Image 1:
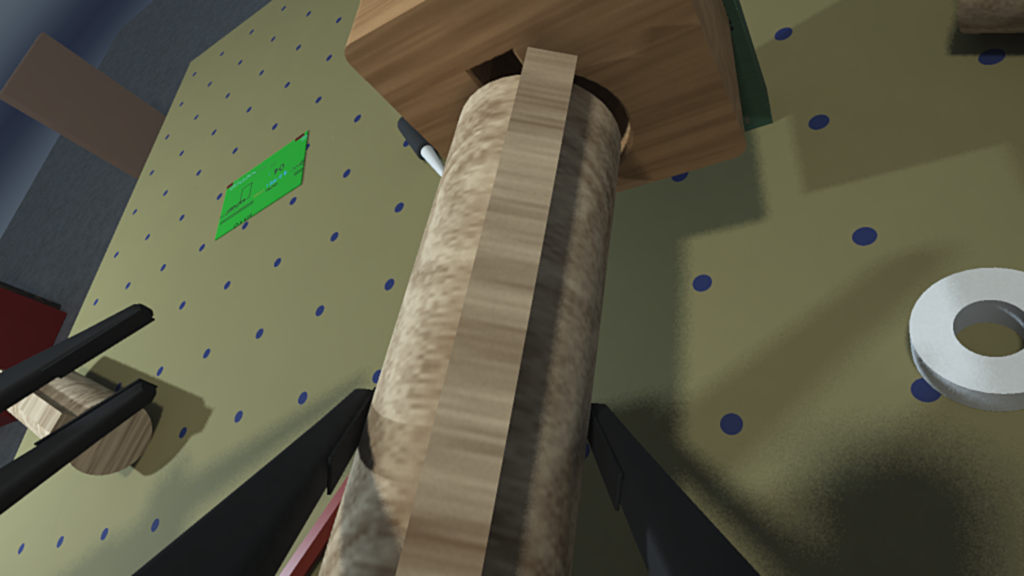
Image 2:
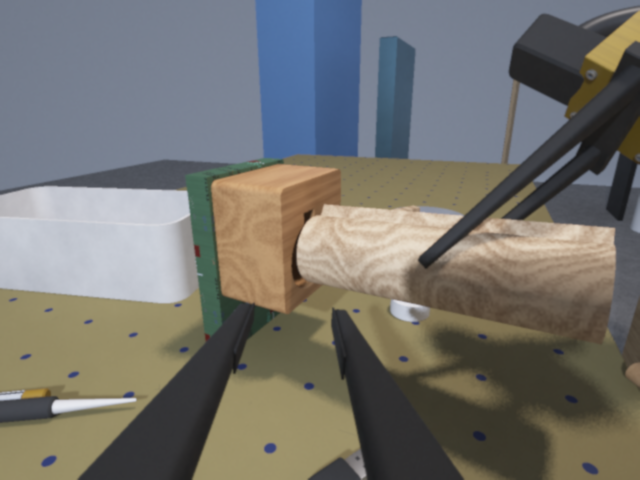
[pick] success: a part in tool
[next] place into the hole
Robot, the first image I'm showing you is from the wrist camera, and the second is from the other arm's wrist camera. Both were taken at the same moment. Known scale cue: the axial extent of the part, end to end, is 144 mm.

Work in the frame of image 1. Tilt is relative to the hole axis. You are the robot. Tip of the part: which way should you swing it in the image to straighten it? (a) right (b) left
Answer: b
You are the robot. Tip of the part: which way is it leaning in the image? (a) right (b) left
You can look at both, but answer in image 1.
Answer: a
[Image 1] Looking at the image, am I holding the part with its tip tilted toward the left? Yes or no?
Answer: No
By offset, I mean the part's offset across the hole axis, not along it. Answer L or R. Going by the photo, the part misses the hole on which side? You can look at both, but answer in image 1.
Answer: L
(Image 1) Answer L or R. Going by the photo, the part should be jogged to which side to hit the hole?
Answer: R
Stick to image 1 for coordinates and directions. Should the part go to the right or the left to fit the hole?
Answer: It should go to the right.
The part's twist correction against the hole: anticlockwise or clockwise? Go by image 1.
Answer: The twist correction is anticlockwise.
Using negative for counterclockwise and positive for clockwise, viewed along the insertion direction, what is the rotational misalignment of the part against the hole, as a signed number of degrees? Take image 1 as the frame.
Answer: +36°
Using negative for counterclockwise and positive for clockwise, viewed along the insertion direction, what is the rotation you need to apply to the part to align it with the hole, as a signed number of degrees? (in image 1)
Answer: -36°
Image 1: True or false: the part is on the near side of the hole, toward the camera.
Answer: True
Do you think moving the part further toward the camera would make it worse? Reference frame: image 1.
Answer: Yes
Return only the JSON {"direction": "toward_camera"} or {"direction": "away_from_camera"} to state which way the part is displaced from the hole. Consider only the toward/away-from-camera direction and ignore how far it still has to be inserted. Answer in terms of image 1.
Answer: {"direction": "toward_camera"}
